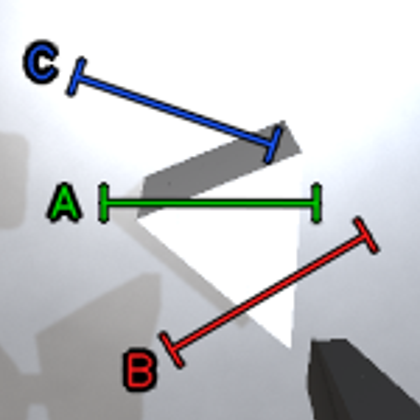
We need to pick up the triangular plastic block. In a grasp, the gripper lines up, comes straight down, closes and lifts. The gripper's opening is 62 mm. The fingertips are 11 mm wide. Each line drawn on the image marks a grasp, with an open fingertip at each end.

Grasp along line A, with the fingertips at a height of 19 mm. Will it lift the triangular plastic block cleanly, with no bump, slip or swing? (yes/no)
yes
